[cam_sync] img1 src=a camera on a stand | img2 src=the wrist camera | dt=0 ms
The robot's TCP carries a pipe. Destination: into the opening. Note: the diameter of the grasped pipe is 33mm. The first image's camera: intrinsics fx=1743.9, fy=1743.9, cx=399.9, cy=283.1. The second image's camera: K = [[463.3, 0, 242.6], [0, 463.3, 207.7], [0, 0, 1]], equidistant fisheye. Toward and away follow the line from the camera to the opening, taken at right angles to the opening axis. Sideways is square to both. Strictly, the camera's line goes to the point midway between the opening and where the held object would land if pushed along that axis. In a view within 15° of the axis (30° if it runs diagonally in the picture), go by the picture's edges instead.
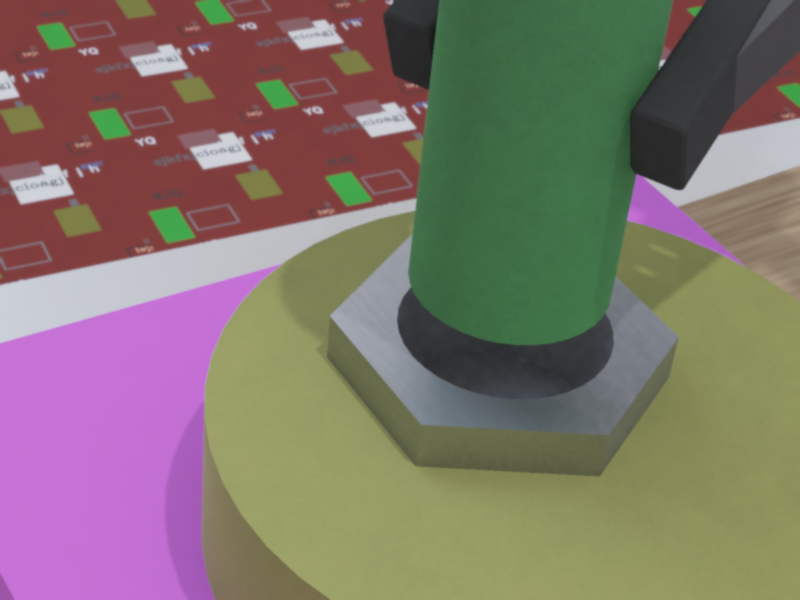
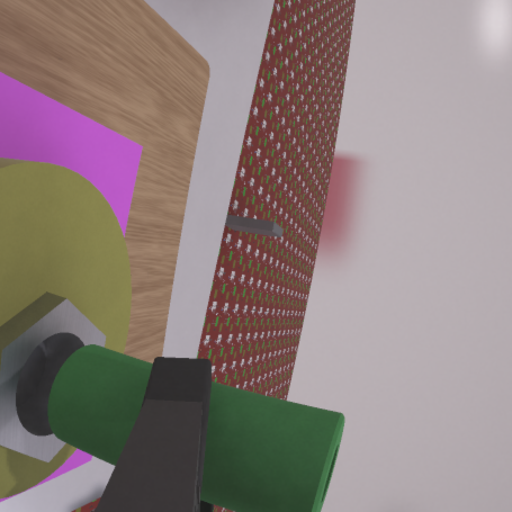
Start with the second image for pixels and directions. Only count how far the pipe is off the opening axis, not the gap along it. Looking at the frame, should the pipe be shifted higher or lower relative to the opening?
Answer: Lower
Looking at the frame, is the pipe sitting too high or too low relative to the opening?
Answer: Too high
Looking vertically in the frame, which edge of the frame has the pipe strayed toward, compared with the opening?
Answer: The top edge
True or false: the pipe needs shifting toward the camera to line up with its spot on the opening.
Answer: True
